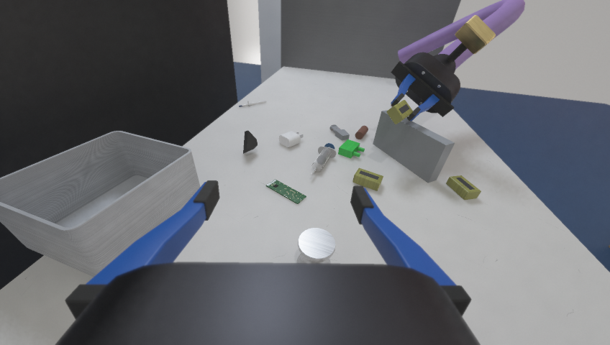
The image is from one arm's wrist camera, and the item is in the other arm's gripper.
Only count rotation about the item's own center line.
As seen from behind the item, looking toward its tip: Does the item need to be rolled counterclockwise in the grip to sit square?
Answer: No
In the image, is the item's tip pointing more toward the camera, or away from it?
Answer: Toward
